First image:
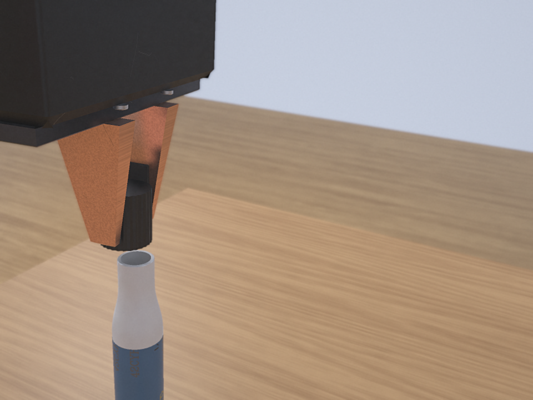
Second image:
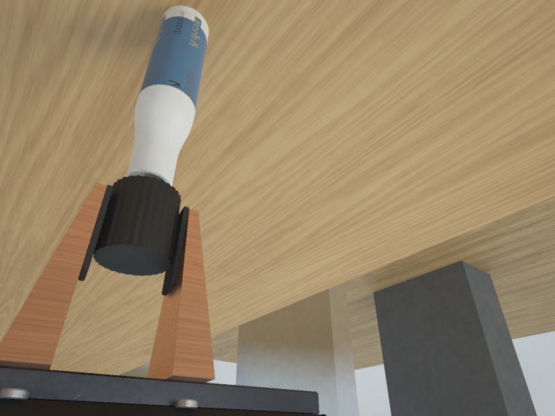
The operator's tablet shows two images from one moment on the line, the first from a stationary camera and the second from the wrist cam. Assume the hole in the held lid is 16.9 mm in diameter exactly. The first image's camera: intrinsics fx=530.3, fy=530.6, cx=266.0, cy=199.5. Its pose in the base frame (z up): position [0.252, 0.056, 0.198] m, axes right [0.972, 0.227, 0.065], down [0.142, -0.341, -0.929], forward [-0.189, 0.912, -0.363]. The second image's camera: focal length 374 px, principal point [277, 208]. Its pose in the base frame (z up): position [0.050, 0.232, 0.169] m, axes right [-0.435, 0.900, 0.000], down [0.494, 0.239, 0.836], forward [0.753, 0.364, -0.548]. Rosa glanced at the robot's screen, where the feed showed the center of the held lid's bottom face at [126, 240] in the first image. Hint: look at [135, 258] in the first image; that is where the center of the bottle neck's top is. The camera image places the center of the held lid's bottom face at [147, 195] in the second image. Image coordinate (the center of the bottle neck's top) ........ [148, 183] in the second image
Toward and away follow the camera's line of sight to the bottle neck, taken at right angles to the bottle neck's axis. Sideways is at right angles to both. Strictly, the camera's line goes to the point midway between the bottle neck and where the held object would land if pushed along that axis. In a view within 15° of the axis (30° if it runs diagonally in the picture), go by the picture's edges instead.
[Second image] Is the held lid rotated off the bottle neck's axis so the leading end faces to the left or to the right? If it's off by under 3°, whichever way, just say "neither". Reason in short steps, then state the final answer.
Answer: Leading end at [147, 195]
20 mm back along its center line: [135, 252]
If it were straight, that would be at [133, 251]
The difference has a component of 1.4 px to the right
At about 3.65 px/mm, that's 1.4 / 3.65 = 0.4 mm
Its back end leans asin(0.4 / 20) = 1° that way, so its leading end points to the left
So: neither
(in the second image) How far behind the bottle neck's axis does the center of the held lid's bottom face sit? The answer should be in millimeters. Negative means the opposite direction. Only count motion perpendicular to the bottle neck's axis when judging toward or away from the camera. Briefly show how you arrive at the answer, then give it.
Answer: The second image: leading end at [147, 195], bottle neck at [148, 183]
The first image: leading end at [126, 240], bottle neck at [135, 258]
Let g be the gap along the axis, d the offset away from the second image's camera, and s the offset to the right in the second image
s ≈ 0.3 mm
In the second image it looks 3.7 mm out along the axis: 0.82 g + 0.57 d = 3.7
In the first image it looks -3.7 mm across the axis (right is positive): 0.91 d + 0.41 s = -3.7
Solving: g = 7.4 mm, d = -4.2 mm
So: -4.2
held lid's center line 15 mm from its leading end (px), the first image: [125, 206]
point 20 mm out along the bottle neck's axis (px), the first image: [134, 213]
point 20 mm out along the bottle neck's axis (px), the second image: [136, 235]
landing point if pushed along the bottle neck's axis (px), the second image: [151, 177]
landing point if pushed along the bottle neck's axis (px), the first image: [126, 256]
